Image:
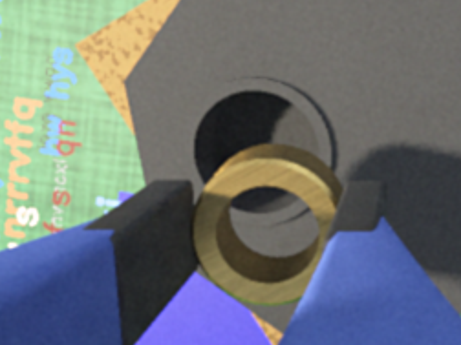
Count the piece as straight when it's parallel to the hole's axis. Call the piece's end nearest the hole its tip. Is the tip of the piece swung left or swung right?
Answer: It's swung left.

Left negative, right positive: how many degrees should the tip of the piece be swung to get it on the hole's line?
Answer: 3.4°

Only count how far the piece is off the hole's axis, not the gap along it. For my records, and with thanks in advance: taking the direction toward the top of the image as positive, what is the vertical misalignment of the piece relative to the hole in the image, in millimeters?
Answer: -7.6 mm

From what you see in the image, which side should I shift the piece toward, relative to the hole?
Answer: The left

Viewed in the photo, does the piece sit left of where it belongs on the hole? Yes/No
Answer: No

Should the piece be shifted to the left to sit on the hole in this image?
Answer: Yes
